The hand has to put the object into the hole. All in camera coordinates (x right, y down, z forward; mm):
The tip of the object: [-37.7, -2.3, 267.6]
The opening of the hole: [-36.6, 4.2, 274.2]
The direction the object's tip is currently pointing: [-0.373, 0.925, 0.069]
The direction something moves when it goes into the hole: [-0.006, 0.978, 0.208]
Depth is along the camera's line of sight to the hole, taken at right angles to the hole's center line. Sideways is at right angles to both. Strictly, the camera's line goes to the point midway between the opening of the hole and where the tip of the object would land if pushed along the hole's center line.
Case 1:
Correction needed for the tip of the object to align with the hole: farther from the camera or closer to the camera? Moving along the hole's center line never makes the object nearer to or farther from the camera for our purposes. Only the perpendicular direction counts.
Farther
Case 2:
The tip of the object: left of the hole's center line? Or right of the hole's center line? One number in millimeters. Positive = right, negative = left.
-1.9
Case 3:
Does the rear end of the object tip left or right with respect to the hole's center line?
Right
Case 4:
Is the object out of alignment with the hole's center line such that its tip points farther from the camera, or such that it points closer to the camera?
Closer
